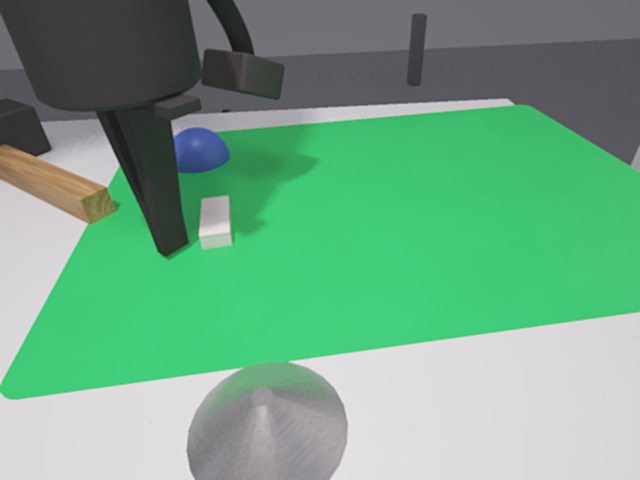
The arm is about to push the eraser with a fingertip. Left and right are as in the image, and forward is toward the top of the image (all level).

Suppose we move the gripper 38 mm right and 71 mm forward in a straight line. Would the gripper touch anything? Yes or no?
Yes
